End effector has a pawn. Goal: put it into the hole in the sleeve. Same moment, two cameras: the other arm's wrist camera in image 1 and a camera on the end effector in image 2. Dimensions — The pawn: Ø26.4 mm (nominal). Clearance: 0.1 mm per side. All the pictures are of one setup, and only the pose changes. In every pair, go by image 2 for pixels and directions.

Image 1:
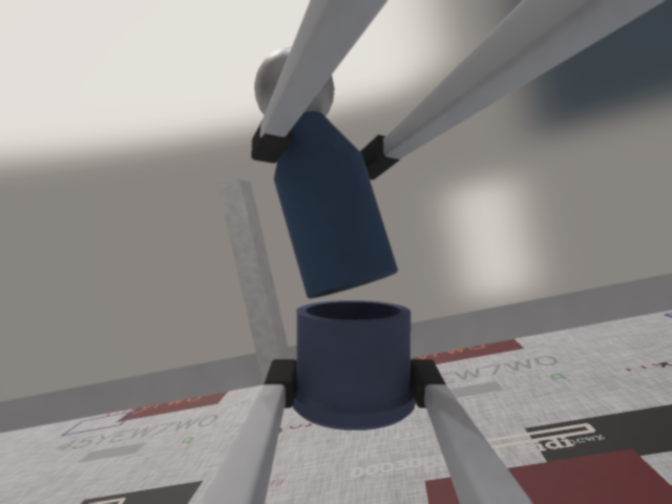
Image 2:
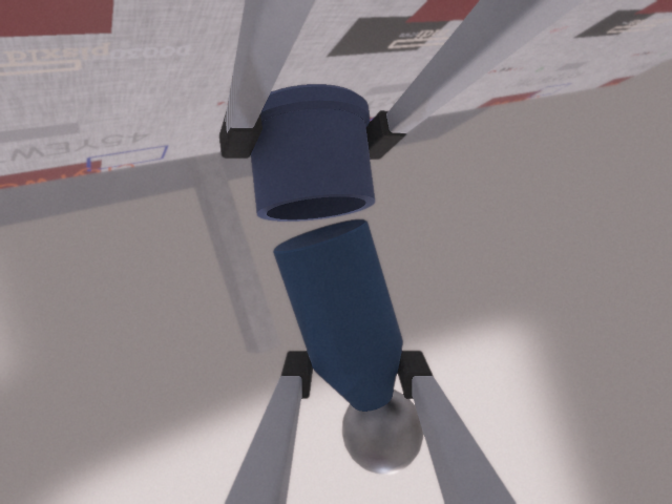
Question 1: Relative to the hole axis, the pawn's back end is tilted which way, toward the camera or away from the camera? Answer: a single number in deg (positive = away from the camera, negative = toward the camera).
+17
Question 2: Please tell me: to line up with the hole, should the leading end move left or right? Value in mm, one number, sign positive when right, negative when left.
0
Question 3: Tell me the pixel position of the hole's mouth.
(316, 209)
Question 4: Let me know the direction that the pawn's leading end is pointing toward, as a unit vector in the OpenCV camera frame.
[-0.30, -0.94, -0.20]

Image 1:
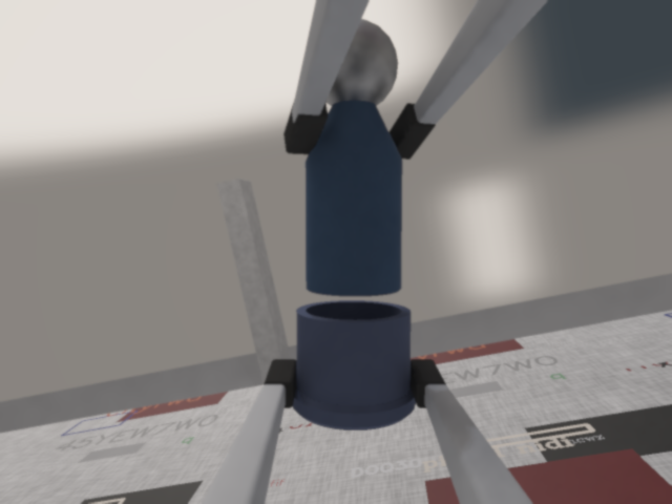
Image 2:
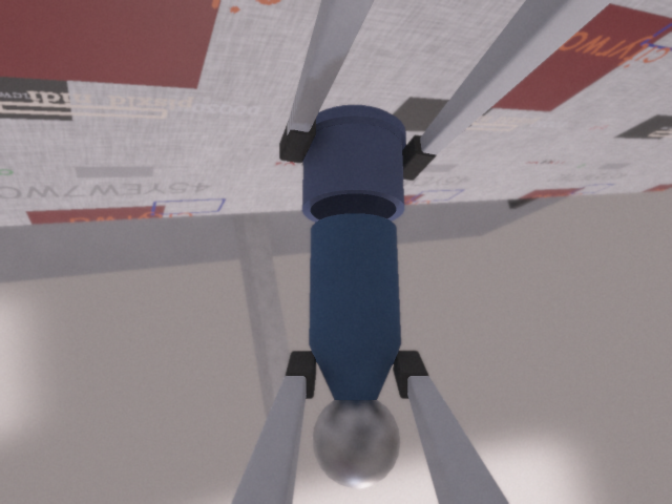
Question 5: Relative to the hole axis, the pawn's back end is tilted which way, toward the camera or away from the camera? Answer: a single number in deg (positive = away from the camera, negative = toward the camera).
0
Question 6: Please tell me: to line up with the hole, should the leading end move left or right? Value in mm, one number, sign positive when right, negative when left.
0
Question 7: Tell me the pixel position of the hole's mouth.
(353, 211)
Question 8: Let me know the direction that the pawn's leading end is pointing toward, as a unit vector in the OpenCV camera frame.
[0.00, -0.96, 0.29]

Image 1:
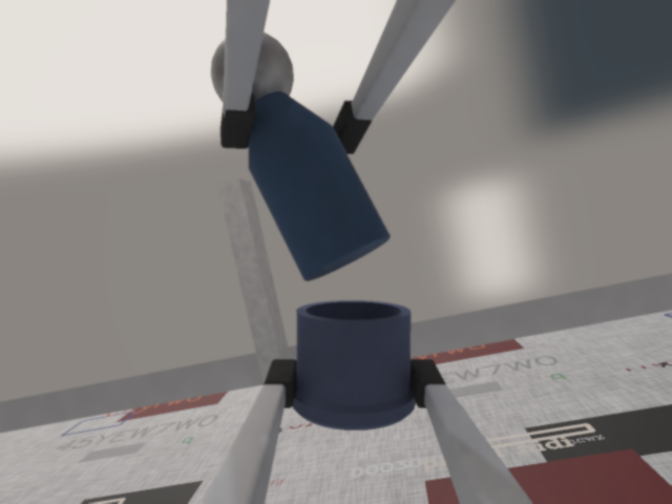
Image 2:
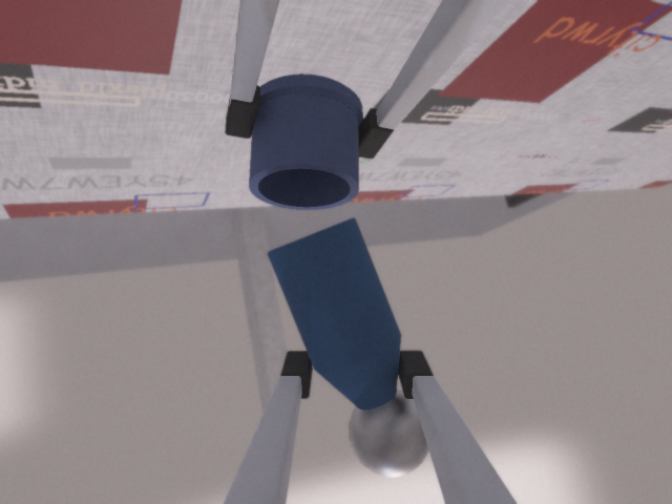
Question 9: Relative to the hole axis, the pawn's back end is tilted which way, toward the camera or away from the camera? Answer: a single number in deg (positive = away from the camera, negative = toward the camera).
+19
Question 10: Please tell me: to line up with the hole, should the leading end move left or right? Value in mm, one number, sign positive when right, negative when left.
-2
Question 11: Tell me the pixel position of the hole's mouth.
(304, 189)
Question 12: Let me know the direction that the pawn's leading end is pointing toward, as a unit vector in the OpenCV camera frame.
[-0.37, -0.93, -0.05]
